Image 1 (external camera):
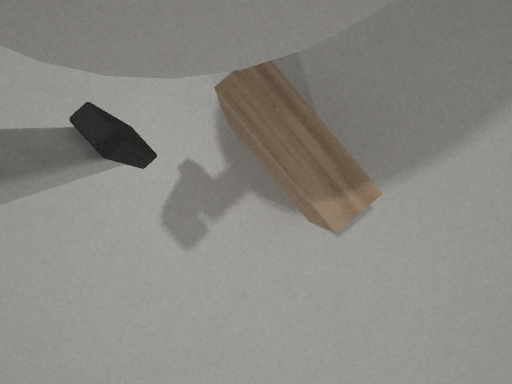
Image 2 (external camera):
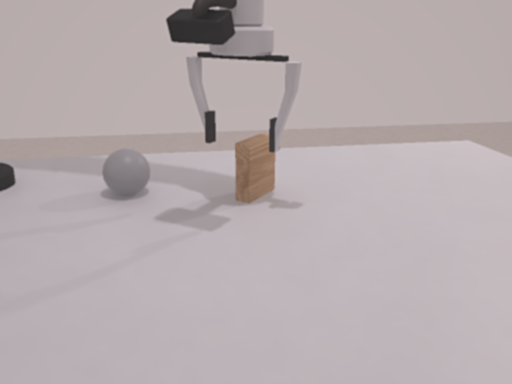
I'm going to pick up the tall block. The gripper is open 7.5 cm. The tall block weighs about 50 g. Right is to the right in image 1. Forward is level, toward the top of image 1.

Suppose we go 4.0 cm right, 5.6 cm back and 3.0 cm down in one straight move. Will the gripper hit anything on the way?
No
